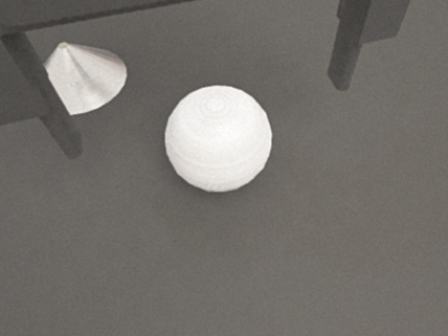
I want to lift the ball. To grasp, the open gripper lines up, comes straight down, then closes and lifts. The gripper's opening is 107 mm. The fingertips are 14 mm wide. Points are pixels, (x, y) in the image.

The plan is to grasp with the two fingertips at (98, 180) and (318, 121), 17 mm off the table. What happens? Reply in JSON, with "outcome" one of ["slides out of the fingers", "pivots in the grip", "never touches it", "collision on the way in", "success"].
{"outcome": "success"}
